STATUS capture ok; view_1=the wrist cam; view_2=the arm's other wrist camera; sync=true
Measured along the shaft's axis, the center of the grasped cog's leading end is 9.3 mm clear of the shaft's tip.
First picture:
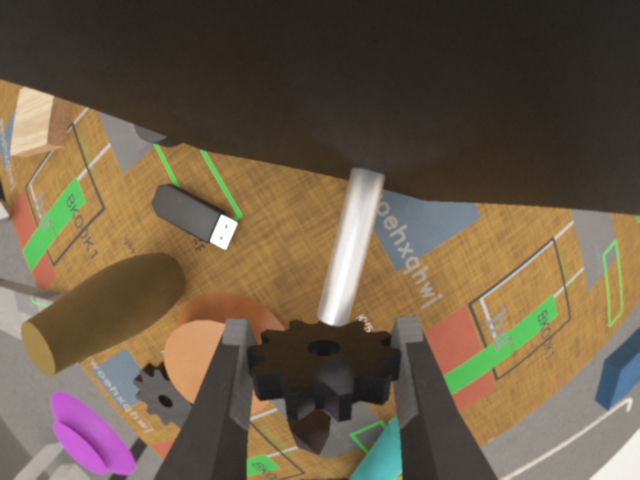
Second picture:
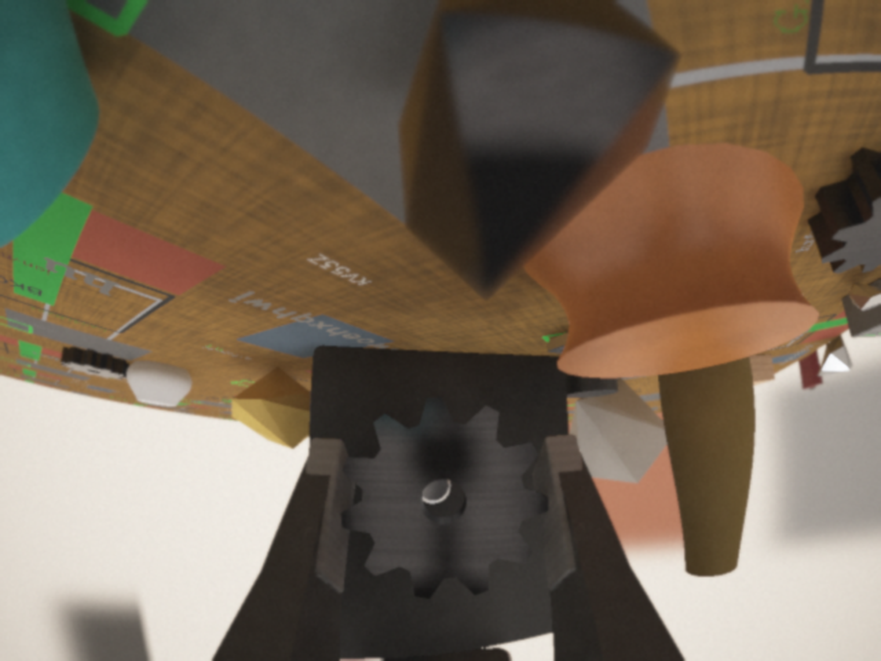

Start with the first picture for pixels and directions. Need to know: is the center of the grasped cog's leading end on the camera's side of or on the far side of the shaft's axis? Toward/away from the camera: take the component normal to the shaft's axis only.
camera's side

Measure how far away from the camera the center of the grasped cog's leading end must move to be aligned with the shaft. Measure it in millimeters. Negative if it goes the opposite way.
2.1

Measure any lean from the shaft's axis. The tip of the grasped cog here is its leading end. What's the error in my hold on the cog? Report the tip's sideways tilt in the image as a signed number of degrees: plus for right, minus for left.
-14°

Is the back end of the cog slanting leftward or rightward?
It slants rightward.

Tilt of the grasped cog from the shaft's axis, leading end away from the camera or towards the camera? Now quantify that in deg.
towards, 2°
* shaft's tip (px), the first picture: (331, 320)
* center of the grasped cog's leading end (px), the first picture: (323, 347)
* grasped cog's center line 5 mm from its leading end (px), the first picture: (323, 360)
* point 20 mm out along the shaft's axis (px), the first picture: (317, 370)
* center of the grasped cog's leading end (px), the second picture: (443, 497)
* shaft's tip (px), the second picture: (433, 485)
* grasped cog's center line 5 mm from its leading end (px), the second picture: (443, 499)
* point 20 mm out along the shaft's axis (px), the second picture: (452, 493)
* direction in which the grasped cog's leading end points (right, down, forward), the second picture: [0.01, 0.30, 0.95]
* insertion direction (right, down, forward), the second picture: [-0.23, 0.29, 0.93]
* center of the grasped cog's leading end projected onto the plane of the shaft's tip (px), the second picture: (435, 493)
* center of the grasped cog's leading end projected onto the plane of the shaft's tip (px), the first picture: (330, 322)

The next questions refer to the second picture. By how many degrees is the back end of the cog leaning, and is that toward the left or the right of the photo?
14°, toward the left.

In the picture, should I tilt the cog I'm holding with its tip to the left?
Yes
